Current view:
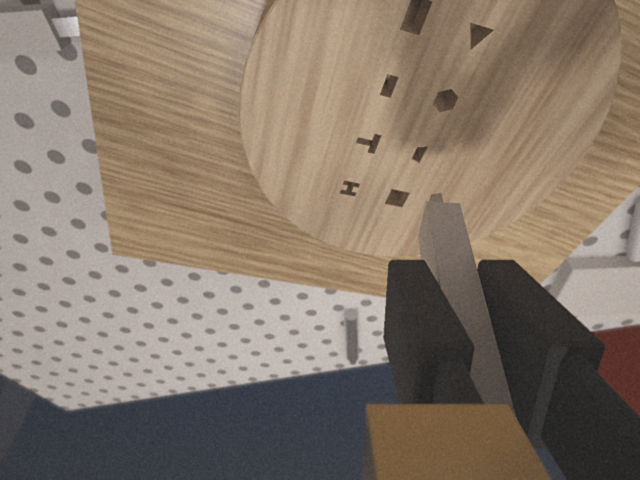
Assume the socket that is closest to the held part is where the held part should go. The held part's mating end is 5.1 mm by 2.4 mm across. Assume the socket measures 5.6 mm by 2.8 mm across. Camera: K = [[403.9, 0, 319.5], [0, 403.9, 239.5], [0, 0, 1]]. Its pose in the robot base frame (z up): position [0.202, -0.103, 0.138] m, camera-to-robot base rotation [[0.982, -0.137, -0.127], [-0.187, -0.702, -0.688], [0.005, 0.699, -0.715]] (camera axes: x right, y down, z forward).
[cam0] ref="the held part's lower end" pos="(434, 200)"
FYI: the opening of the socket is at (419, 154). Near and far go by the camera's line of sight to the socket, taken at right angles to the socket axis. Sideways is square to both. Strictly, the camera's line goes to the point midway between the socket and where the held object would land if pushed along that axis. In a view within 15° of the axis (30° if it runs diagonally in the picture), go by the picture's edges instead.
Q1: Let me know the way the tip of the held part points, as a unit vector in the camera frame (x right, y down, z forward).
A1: [0.09, -0.69, 0.72]
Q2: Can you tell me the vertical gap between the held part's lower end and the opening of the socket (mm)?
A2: 21.1 mm
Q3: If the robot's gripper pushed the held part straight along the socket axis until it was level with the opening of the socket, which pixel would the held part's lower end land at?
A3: (418, 154)
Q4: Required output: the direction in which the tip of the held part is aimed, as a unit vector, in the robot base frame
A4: [0.09, -0.03, -1.00]
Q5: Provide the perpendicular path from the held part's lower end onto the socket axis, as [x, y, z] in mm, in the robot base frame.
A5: [0.0, 0.0, 0.0]
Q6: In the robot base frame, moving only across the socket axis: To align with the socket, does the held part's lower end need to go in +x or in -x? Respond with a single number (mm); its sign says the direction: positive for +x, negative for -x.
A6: 0.0
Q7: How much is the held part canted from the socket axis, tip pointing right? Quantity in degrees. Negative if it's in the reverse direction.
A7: 4
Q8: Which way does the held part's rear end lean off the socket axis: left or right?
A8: left
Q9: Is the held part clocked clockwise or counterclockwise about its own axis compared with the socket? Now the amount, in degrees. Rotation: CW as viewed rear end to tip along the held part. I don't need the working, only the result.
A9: counterclockwise, 14 deg
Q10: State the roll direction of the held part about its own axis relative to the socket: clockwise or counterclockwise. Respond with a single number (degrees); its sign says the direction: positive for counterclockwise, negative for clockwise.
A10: 14
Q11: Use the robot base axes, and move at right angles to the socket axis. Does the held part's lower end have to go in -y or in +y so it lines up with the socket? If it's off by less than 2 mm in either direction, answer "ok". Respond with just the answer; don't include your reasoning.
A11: ok
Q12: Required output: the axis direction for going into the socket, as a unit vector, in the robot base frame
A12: [0.00, 0.00, -1.00]
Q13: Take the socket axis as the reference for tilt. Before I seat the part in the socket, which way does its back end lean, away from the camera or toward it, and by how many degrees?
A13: Toward the camera, by 3 degrees.
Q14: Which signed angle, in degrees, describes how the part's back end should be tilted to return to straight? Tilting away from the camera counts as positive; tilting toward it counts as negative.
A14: +3°
